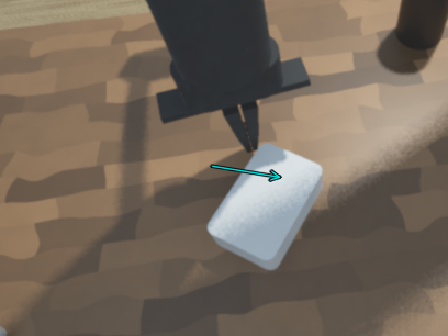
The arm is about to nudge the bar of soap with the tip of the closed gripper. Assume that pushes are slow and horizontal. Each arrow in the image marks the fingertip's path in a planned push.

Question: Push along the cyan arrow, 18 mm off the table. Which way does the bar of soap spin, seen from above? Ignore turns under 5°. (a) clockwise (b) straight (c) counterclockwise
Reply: a
